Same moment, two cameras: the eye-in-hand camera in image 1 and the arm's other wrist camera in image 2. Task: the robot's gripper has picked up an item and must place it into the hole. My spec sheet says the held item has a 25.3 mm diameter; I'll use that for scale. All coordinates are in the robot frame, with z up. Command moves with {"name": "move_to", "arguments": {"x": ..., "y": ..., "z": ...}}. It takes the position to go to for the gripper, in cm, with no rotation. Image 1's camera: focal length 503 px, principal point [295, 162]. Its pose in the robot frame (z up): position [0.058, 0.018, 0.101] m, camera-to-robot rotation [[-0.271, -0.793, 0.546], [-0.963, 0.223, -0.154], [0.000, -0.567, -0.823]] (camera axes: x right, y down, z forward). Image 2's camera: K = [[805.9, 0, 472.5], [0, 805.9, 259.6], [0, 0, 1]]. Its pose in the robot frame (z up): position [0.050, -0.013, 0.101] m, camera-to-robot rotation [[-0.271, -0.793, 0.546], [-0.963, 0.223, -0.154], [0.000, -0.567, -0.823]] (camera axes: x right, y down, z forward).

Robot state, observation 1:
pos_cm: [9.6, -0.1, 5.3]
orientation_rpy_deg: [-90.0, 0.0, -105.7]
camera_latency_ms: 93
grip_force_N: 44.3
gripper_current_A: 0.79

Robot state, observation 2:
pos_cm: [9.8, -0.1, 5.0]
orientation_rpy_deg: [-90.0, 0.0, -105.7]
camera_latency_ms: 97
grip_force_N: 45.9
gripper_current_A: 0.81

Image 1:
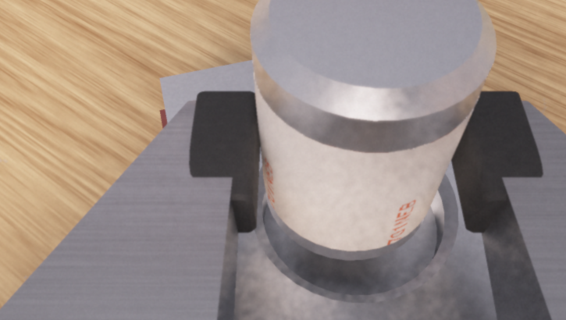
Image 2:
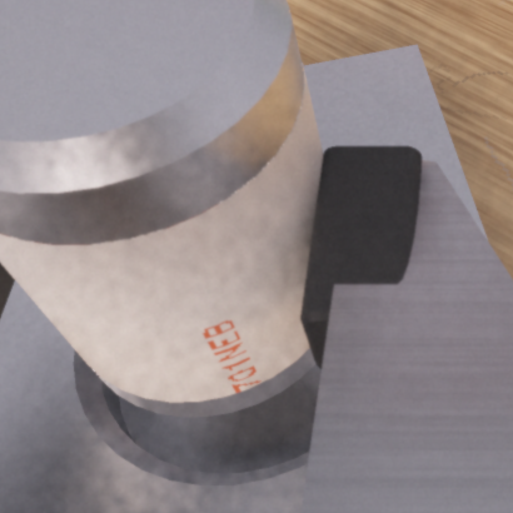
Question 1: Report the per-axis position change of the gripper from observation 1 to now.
[0.2, 0.0, -0.3]
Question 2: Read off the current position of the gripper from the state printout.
[9.8, -0.1, 5.0]
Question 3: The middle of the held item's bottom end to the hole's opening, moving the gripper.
{"name": "move_to", "arguments": {"x": 9.7, "y": -0.2, "z": 4.7}}
